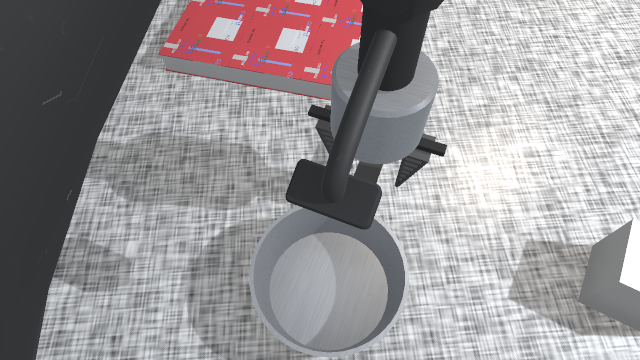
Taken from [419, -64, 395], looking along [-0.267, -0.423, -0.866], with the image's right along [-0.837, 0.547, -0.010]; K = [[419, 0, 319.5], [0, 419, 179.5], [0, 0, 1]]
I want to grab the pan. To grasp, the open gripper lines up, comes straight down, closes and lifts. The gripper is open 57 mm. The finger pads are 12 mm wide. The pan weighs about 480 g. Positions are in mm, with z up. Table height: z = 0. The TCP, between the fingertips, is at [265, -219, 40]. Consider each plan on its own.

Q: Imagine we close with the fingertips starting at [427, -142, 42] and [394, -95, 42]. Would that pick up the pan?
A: No

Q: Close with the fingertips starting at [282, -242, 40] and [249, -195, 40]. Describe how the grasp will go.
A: It swings in the fingers, since they grip too far from its center of mass.
